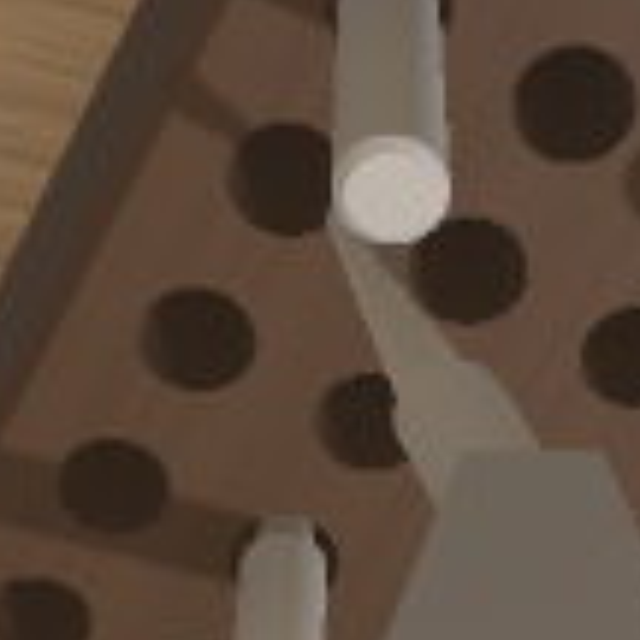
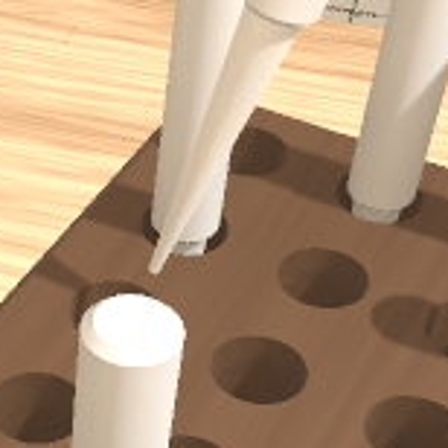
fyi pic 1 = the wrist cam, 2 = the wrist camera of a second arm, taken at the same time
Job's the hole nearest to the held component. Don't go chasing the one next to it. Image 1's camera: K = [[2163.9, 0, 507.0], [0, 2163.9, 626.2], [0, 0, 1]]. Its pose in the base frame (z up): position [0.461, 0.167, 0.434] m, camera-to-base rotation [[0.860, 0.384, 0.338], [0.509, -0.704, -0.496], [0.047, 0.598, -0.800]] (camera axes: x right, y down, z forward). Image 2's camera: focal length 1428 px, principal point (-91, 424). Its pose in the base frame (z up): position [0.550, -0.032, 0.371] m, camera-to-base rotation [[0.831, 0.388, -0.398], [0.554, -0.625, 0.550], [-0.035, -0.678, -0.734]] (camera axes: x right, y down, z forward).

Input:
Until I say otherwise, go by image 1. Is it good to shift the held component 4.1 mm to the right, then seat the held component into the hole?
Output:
No. That move goes the wrong way. Swing the held component's tail end 15° to the left and 3° away from the viewer, pivoting on its tip. Shift the held component 4.1 mm to the left. Then push it straight in.
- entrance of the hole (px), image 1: (288, 180)
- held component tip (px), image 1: (331, 216)
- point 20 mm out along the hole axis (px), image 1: (280, 283)
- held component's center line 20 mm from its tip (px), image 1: (390, 314)
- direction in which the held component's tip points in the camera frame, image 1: [-0.31, -0.55, 0.78]
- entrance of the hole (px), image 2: (114, 311)
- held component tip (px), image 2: (153, 270)
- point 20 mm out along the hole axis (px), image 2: (127, 181)
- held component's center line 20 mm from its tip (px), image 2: (217, 134)
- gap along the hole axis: 7.0 mm
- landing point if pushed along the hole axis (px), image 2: (148, 313)
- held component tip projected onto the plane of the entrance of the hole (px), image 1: (332, 182)
